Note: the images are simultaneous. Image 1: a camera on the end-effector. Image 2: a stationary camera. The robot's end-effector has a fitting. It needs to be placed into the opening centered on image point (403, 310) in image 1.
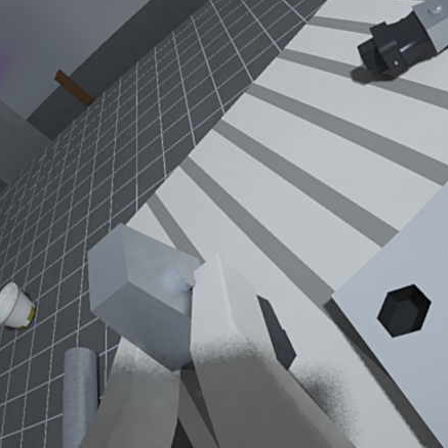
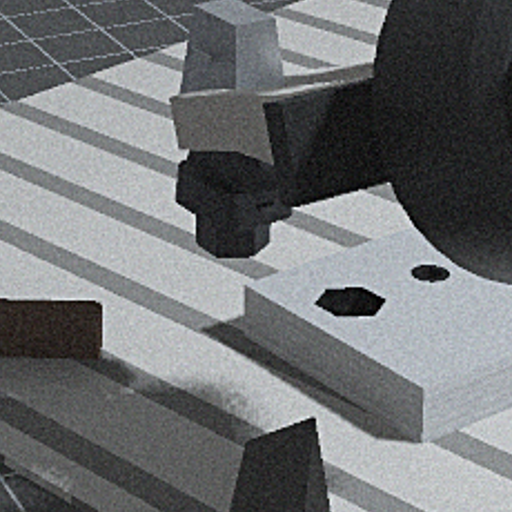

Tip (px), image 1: (270, 358)
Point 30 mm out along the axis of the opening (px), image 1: (367, 273)
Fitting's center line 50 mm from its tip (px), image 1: (144, 288)
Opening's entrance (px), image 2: (350, 302)
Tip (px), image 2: (233, 244)
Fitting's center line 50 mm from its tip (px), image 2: (233, 55)
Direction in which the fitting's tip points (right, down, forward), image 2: [0.04, 0.93, 0.37]
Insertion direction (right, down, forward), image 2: [0.04, 0.93, 0.37]
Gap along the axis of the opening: 26.4 mm
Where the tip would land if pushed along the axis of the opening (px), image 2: (233, 338)
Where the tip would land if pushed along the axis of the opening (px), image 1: (313, 379)
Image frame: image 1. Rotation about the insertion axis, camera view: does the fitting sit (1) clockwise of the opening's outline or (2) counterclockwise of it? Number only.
1
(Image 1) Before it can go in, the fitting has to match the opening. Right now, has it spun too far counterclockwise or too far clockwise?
clockwise
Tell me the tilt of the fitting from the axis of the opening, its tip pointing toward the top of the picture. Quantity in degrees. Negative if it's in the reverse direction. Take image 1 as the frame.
0
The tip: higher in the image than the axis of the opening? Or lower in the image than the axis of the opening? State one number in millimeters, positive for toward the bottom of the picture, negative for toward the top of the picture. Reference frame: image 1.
11.6
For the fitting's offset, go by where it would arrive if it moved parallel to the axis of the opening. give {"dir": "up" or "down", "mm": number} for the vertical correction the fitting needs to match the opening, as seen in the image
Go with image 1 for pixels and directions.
{"dir": "up", "mm": 11.6}
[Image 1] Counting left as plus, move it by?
-34.9 mm
